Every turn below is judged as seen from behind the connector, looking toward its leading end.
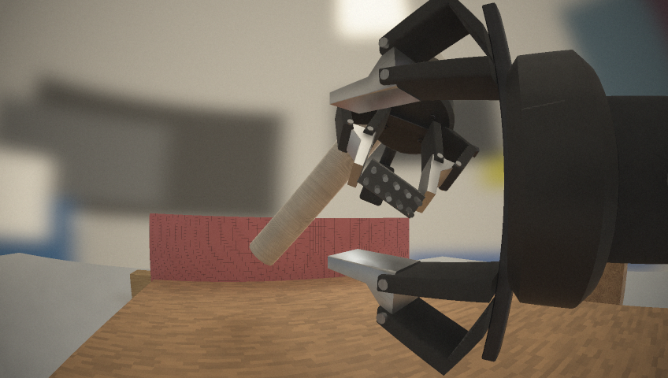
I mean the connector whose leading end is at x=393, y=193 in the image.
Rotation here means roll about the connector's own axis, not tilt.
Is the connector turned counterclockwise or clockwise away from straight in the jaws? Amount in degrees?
counterclockwise, 14.1°
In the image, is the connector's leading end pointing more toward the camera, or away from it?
toward
